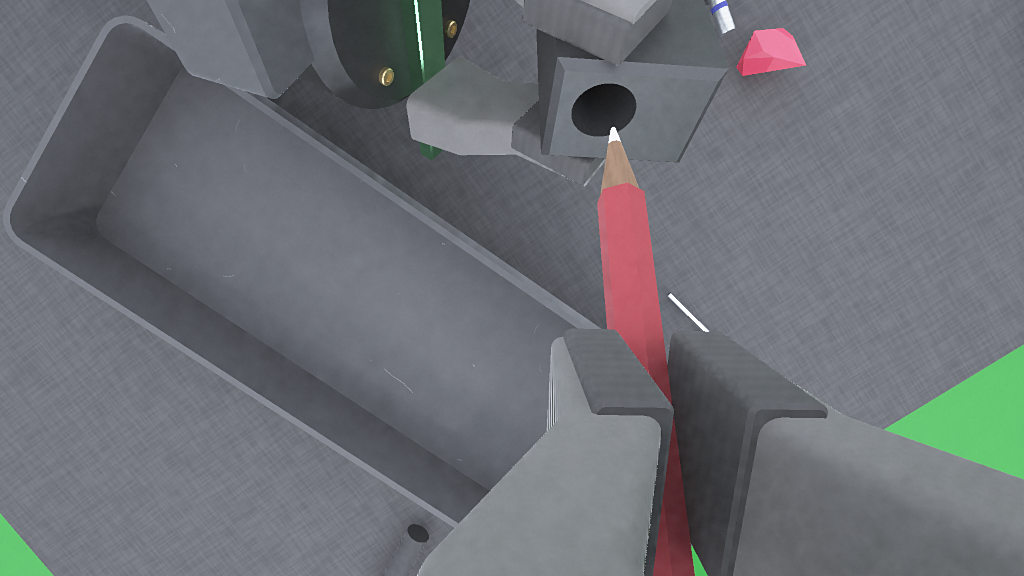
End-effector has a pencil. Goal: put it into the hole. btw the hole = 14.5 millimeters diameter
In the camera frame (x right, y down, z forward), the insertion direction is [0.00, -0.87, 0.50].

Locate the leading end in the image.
[613, 128]
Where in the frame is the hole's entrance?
[603, 111]
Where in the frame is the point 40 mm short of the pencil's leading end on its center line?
[632, 309]
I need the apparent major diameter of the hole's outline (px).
66 px
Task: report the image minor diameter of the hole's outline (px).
51 px
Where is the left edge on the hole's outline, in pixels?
[571, 119]
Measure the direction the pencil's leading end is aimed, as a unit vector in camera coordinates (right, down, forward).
[0.01, -0.91, 0.42]
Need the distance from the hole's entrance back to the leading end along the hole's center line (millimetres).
11 mm
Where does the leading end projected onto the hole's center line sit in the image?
[608, 145]
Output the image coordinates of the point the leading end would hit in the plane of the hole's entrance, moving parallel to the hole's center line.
[607, 94]
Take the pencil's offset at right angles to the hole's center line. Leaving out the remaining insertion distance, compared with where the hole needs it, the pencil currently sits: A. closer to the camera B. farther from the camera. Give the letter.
A
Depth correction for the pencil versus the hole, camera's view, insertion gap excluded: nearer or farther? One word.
farther
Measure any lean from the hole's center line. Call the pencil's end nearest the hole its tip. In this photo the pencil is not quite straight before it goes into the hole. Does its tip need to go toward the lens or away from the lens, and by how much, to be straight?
Away from the lens, 5°
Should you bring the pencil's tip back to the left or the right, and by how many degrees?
The left, 2°
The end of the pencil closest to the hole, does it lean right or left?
It leans right.
